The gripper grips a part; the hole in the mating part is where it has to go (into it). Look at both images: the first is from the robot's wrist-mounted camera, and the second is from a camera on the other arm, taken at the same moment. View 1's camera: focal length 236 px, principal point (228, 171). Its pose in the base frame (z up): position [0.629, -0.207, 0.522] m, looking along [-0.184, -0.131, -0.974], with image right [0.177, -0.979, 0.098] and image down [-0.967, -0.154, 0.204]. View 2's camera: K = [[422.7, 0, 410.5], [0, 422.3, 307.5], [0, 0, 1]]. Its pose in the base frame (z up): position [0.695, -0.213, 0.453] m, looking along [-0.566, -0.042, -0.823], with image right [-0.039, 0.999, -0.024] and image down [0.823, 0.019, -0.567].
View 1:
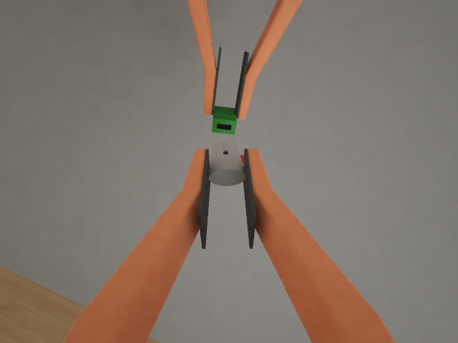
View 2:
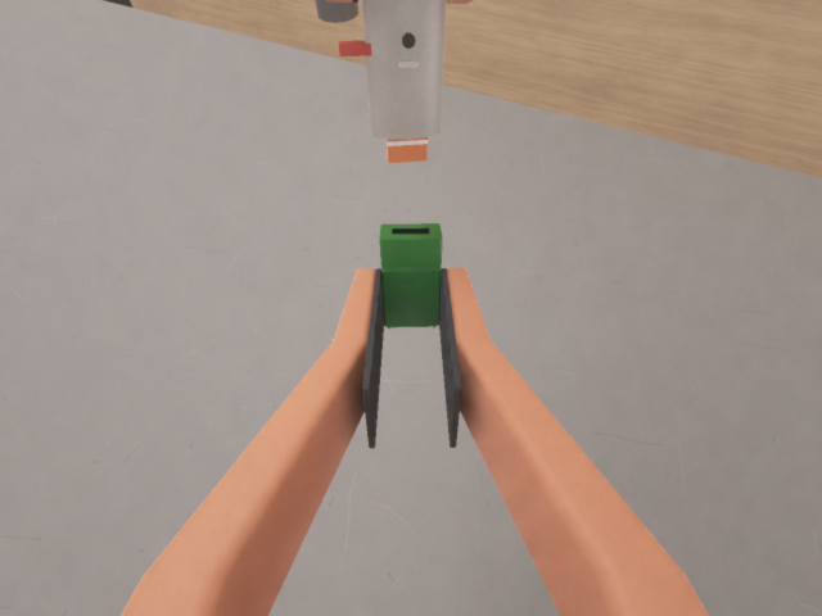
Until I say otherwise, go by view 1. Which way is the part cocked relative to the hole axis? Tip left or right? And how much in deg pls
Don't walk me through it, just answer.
1° left
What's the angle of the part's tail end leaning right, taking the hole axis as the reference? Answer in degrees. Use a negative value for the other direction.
1
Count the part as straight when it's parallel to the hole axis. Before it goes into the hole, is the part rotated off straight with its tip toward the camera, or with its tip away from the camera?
It's rotated with its tip away from the camera.
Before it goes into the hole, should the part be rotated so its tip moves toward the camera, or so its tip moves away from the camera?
It should be rotated so its tip moves toward the camera.
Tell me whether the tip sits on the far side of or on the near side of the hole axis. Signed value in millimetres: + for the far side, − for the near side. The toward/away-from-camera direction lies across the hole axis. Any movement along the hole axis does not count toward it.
3.7
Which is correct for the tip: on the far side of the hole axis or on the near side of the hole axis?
far side
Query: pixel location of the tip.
(224, 144)
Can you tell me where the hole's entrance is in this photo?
(224, 126)
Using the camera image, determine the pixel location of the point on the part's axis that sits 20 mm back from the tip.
(225, 159)
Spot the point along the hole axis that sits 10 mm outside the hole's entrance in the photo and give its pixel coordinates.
(224, 134)
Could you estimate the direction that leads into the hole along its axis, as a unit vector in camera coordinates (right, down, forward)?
[-0.03, -0.55, 0.84]
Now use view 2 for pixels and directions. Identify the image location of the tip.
(406, 159)
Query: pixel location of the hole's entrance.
(410, 231)
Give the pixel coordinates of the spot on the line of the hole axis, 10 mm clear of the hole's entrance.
(410, 185)
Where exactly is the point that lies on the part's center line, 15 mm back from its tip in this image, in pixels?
(405, 78)
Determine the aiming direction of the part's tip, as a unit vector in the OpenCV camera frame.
[0.01, 0.77, 0.64]
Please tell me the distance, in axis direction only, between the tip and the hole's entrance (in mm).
14.4
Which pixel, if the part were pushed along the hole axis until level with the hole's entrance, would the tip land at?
(407, 224)
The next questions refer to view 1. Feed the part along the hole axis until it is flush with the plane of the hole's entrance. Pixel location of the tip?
(224, 132)
